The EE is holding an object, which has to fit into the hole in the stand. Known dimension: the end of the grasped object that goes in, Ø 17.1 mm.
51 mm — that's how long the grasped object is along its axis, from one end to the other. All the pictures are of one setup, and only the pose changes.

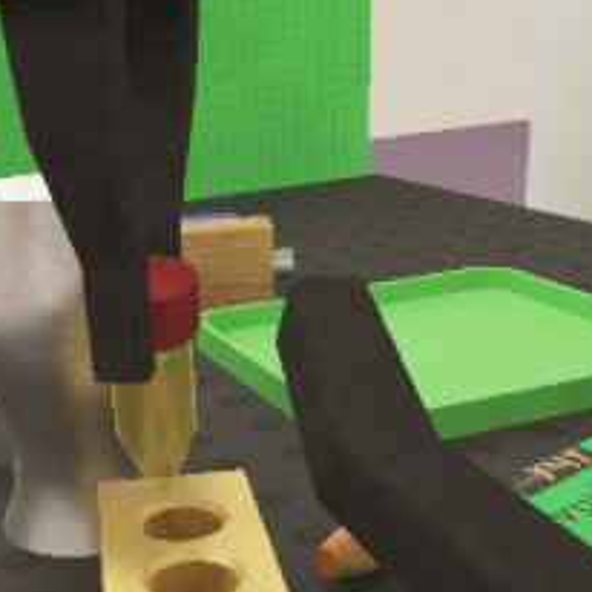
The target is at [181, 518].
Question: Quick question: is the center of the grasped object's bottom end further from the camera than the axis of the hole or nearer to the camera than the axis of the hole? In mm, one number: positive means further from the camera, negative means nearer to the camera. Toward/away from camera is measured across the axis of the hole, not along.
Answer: 1.7
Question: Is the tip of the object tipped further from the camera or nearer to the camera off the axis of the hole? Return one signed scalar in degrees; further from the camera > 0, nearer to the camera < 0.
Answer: 12.5
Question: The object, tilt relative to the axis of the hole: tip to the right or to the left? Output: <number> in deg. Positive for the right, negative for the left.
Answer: 0.9
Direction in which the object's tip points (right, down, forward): [0.08, 0.83, 0.56]

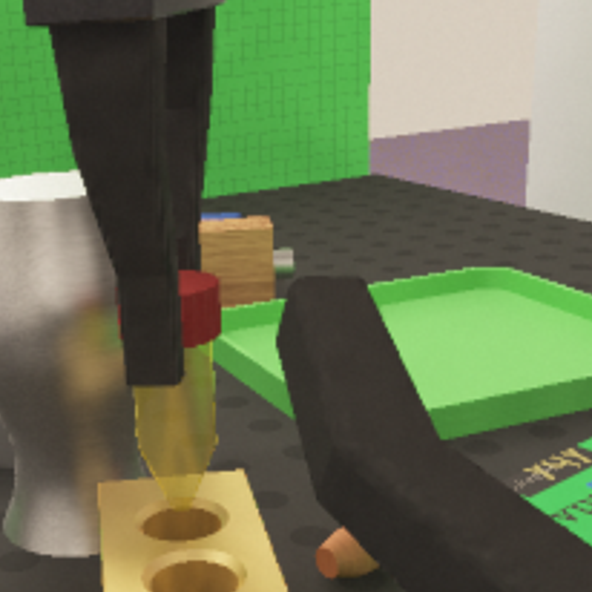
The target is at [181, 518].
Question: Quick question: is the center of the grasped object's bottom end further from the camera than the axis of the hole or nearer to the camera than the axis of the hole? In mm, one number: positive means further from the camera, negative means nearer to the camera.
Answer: 0.0
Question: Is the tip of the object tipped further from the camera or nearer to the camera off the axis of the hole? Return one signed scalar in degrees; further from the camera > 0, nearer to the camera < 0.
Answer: 0.0
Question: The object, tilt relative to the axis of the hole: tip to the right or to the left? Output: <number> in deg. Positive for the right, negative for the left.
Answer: 0.0
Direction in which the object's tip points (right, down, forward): [0.07, 0.93, 0.36]

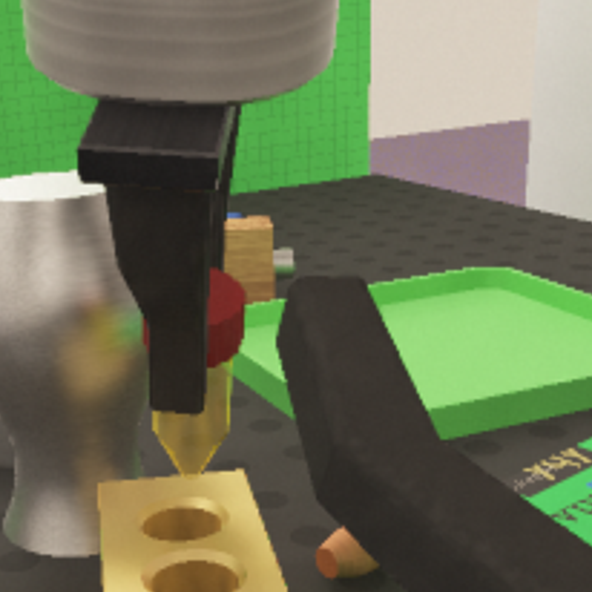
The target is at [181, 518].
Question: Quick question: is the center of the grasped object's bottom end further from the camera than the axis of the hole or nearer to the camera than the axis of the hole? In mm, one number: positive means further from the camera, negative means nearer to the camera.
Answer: 16.0
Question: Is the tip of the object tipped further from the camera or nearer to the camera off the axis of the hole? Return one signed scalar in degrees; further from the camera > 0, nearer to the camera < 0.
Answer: 20.1
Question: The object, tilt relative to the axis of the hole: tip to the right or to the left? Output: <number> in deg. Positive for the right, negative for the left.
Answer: -2.8
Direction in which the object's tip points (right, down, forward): [0.02, 0.75, 0.66]

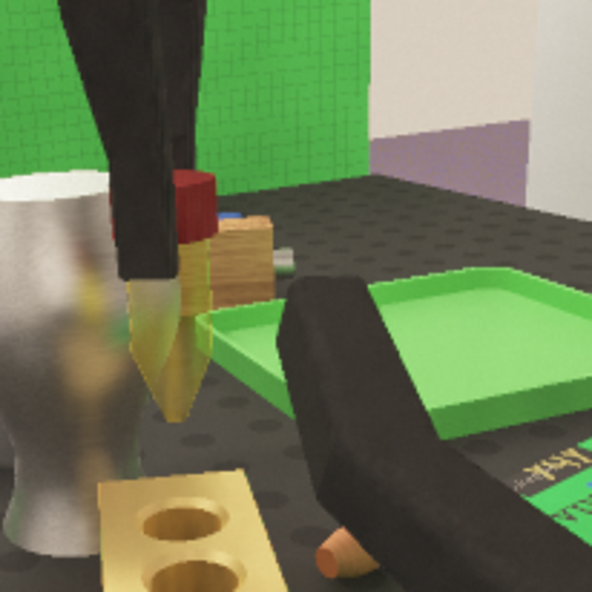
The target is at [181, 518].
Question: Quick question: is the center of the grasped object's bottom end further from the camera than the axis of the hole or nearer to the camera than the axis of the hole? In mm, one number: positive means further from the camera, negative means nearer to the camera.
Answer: -0.1
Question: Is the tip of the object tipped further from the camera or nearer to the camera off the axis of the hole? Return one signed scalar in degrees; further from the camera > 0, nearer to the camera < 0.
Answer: 0.0
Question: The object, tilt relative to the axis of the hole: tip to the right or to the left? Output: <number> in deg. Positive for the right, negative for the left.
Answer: 0.0
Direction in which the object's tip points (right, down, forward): [0.07, 0.93, 0.36]

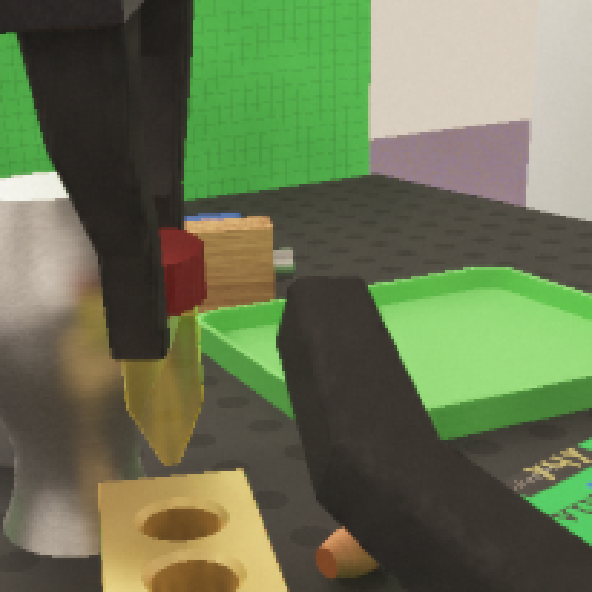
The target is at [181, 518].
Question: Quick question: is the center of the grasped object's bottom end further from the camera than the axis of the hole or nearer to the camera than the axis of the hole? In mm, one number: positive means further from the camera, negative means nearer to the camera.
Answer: 6.7
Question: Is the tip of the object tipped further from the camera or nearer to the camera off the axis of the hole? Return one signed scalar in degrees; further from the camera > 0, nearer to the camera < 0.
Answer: 8.9
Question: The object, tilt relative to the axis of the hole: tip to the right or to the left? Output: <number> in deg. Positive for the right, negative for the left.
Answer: 1.5
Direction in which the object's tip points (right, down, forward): [0.09, 0.86, 0.50]

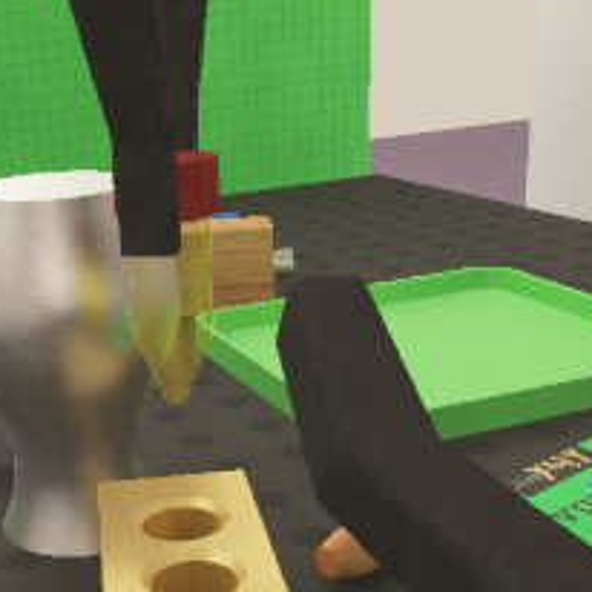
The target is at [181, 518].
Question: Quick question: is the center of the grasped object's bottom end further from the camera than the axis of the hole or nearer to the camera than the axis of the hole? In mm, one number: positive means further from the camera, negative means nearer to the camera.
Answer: 1.8
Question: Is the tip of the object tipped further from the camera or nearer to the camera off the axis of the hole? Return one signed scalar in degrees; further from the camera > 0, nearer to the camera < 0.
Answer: -1.0
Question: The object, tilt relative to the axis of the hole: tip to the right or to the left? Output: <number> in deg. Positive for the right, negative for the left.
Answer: -0.6
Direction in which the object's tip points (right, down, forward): [0.06, 0.94, 0.35]

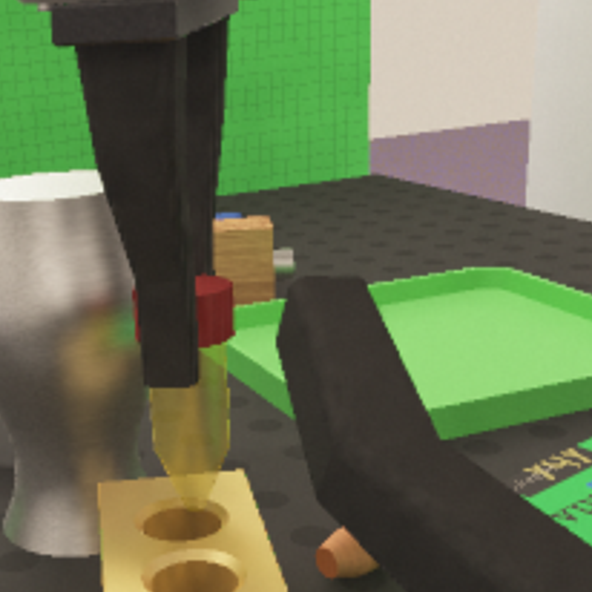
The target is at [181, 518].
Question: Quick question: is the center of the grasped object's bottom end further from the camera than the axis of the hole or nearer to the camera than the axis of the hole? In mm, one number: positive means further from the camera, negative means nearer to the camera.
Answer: 4.6
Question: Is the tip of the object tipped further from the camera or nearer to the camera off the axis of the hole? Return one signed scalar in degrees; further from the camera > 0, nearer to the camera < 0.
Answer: -2.4
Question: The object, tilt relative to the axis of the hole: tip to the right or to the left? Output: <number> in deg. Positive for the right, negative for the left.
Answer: 0.2
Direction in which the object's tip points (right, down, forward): [0.07, 0.94, 0.32]

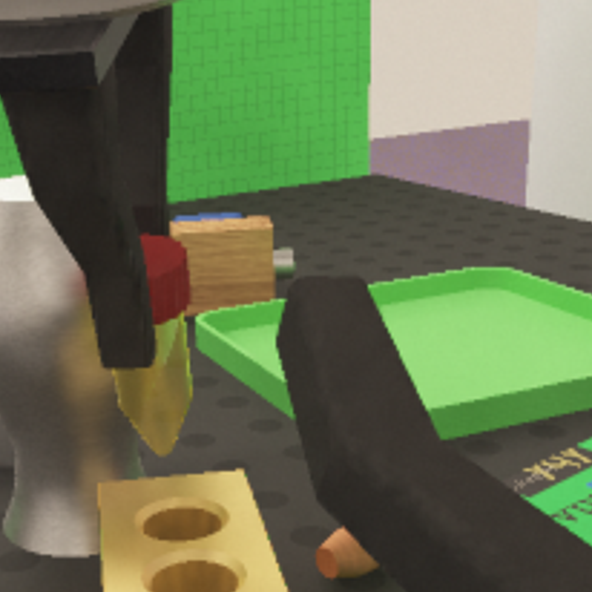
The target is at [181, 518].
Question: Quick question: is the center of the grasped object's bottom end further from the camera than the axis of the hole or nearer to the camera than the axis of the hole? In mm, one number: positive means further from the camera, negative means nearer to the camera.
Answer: 19.6
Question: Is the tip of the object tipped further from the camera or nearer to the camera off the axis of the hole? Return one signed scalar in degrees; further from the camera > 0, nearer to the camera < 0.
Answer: 13.3
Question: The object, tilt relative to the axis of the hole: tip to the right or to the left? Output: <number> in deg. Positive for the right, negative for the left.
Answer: 3.1
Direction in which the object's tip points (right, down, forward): [0.12, 0.82, 0.57]
